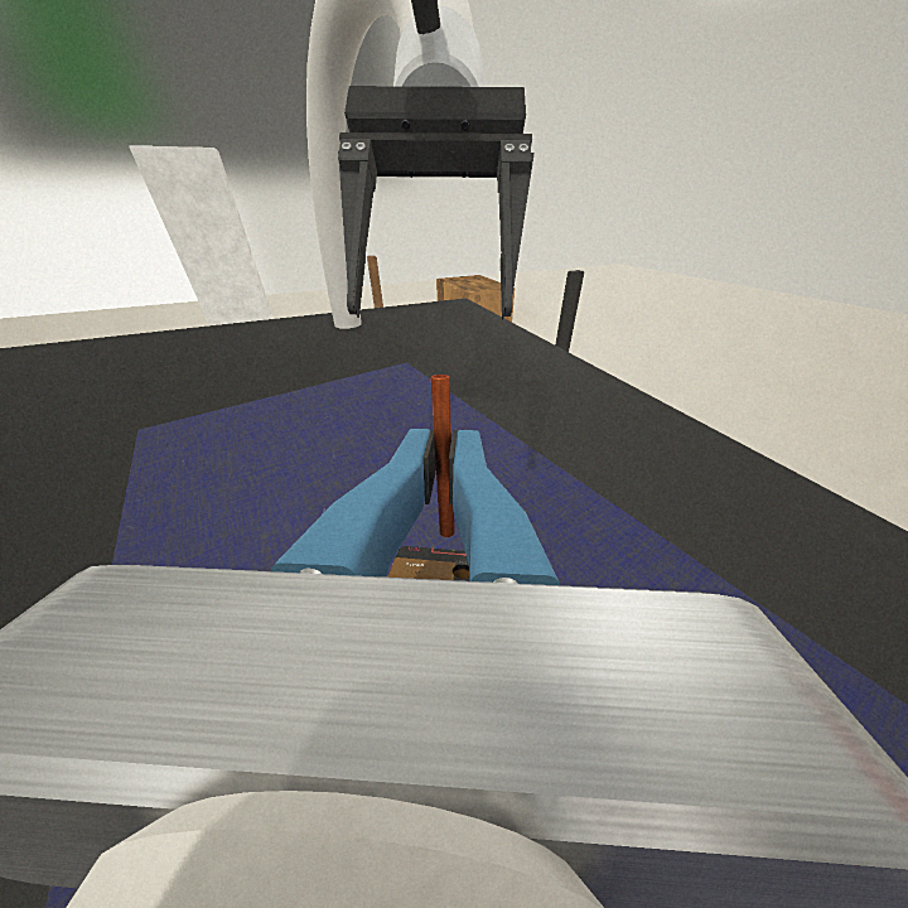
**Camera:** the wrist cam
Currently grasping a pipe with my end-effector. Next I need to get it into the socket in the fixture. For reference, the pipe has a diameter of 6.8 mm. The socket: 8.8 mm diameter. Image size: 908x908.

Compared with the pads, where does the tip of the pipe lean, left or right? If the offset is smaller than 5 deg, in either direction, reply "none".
none

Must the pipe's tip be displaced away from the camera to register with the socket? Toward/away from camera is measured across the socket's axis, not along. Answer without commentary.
no

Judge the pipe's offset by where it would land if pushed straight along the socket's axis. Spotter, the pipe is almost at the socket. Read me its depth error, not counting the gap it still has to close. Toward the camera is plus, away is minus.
-12 mm

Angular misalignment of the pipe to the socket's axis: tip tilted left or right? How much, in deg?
right, 2 deg

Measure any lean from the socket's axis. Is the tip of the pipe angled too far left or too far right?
Too far right

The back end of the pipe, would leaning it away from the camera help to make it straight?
Yes

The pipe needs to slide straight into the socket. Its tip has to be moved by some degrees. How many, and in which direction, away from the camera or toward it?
2 degrees, toward the camera.

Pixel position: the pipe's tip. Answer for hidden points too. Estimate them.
(447, 532)

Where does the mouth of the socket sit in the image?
(462, 570)

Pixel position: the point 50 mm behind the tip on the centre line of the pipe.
(442, 428)

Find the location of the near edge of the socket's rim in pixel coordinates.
(462, 577)

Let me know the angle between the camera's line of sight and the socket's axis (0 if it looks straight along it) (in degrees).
48 deg

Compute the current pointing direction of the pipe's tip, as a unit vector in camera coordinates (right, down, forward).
[0.03, 0.90, 0.43]

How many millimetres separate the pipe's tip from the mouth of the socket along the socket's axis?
11 mm

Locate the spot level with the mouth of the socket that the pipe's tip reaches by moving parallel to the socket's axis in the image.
(447, 551)

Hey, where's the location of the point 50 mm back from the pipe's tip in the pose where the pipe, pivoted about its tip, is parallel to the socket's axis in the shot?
(447, 427)

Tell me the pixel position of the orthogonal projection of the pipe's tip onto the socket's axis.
(462, 550)
